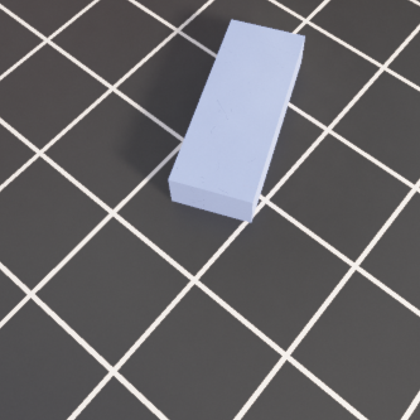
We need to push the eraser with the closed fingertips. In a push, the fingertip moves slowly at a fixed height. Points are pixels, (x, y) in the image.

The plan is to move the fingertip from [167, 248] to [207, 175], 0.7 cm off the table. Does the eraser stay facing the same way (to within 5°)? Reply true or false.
true
